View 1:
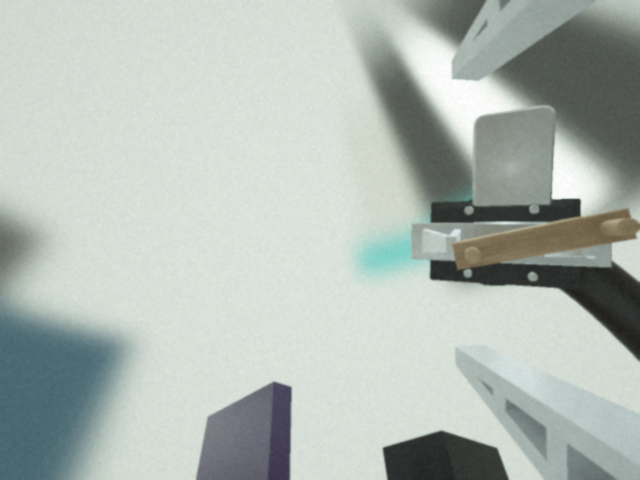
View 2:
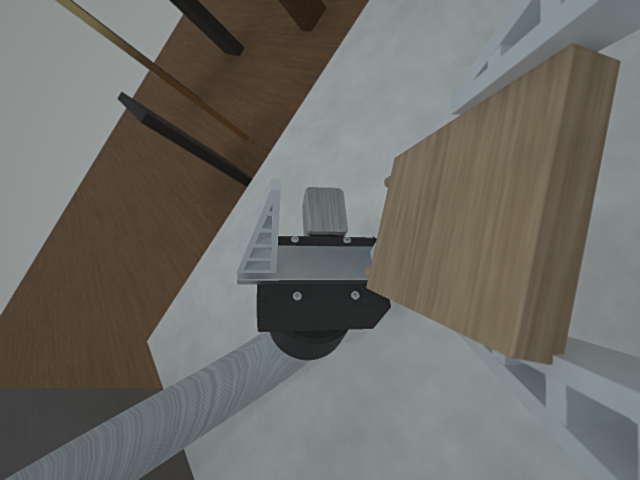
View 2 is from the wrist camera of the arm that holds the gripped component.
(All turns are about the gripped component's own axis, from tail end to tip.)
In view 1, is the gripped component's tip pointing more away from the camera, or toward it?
toward
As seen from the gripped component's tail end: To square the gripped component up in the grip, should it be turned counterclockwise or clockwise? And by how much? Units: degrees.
14 degrees counterclockwise
